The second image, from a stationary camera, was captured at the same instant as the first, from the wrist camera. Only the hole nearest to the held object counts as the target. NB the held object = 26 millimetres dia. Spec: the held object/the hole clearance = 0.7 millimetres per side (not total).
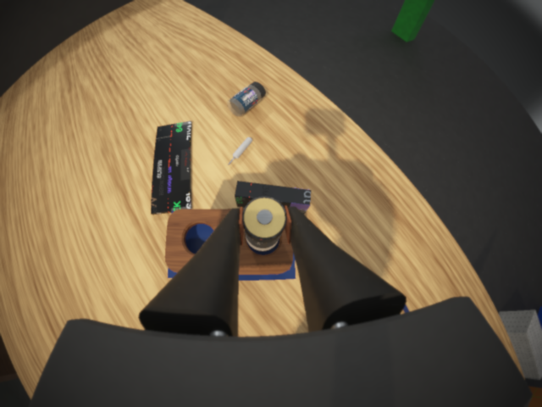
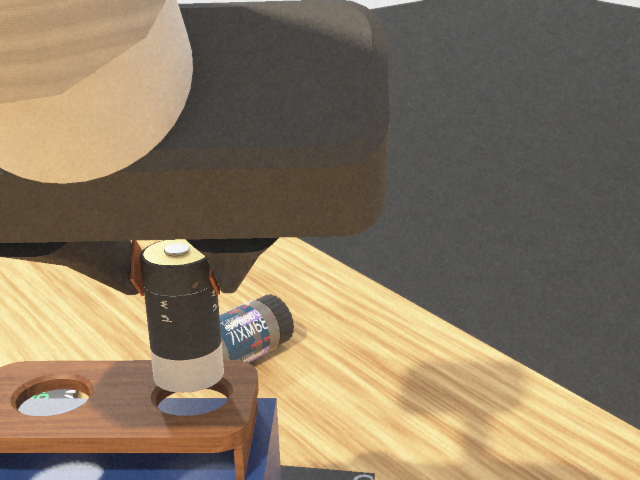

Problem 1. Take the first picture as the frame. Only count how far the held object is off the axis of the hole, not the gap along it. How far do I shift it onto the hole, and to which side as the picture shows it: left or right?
0.9 mm to the right

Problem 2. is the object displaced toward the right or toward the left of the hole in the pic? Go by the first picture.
toward the left

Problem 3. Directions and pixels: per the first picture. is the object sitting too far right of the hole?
no

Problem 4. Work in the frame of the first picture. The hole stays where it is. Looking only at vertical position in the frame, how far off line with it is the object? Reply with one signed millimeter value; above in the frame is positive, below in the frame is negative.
+1.7 mm

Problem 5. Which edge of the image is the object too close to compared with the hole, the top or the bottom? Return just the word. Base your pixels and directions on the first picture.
top
